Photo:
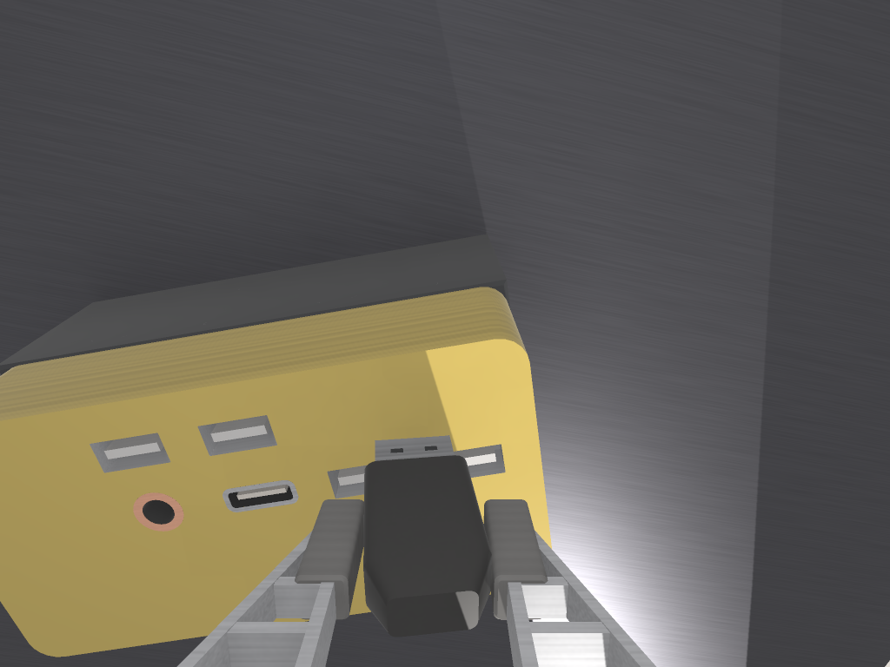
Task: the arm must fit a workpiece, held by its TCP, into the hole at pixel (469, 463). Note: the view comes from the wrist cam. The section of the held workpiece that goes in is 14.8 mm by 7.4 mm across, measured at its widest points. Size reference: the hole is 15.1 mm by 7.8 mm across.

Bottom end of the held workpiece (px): [412, 453]
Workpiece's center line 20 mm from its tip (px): [421, 522]
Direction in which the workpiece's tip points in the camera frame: [-0.12, -0.37, 0.92]
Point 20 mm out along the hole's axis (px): [477, 529]
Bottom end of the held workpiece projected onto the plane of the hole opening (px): [413, 428]
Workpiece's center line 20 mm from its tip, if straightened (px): [410, 525]

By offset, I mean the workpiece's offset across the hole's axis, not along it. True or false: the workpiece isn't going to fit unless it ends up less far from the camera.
False

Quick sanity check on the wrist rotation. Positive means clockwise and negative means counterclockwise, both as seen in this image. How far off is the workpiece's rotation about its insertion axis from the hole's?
10°

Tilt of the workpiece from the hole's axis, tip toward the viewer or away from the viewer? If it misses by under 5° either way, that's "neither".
neither

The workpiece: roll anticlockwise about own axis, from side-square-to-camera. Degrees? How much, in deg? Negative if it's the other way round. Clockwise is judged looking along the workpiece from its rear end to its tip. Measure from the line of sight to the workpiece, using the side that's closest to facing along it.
-5

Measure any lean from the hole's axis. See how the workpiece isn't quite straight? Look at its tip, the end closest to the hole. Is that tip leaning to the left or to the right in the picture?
Left
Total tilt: 5°
